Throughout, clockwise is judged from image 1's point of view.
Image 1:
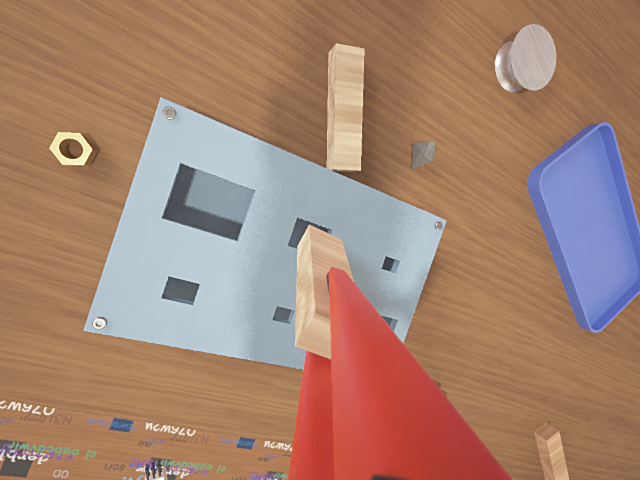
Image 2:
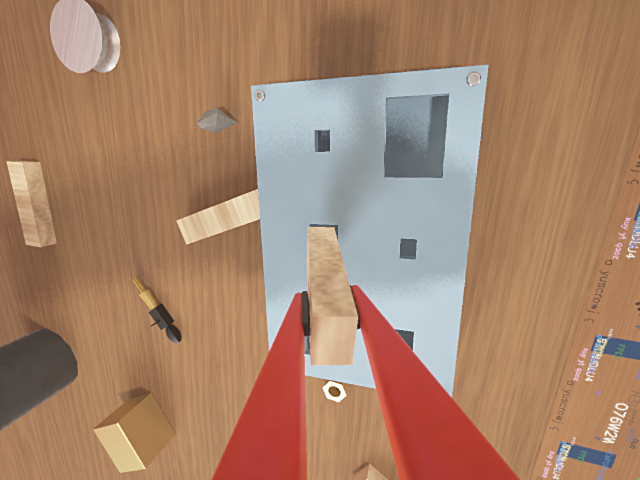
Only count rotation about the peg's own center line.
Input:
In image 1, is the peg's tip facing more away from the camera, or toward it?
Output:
Away

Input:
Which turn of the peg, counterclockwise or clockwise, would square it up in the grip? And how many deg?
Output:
9.5 deg counterclockwise
